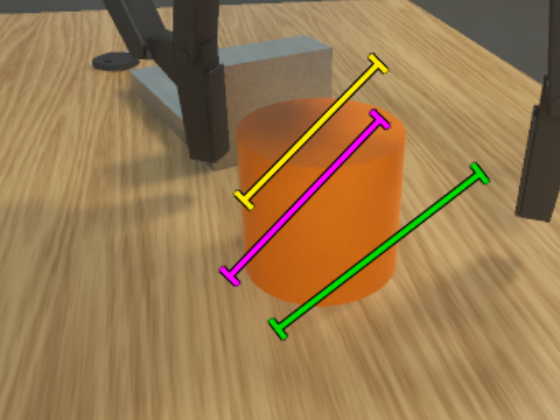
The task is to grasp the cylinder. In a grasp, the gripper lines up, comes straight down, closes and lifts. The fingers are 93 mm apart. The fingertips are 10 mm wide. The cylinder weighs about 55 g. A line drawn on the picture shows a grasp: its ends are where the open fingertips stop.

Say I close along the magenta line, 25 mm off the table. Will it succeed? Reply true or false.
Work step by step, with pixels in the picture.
Open fingertips: (229, 276) and (379, 119)
Way in: clear.
The fingers overlap it by 15 mm from their tips.
Width at the pads: 43 mm
Once gripped, the pads press on it head-on.
Weight: about 55 g
Center of mass: (321, 196), 0 mm horizontally from the middle of where it's gripped
The pads can hold that.
Answer: true
